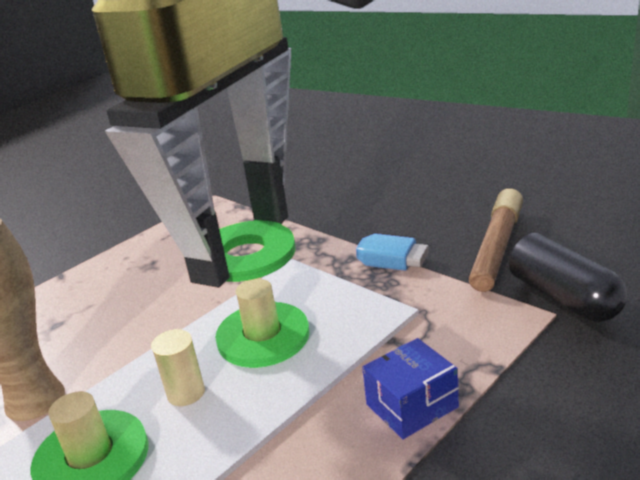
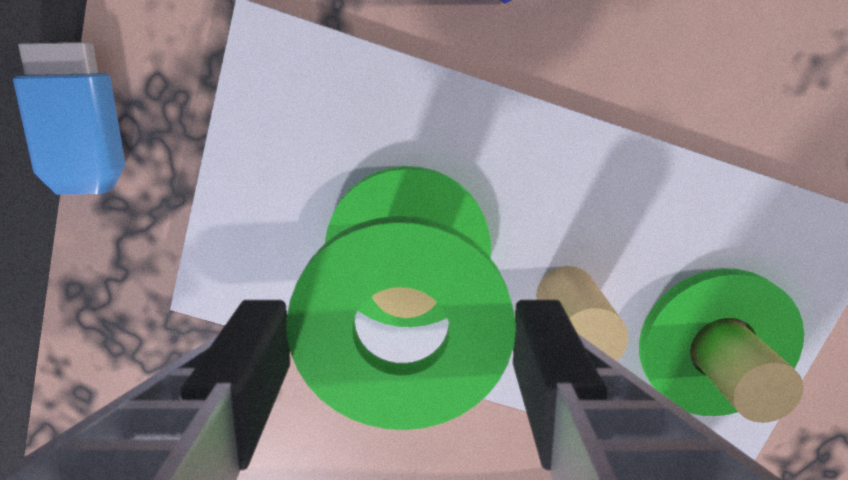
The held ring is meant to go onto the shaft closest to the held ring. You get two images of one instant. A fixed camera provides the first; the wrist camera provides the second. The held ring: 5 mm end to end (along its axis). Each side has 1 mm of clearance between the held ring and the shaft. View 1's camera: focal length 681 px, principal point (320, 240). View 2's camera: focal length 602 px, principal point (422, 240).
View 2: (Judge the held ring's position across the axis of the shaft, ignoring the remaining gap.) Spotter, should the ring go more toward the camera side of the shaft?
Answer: Yes
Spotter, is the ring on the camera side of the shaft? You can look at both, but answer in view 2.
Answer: No
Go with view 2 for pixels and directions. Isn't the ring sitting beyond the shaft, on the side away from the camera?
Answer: Yes
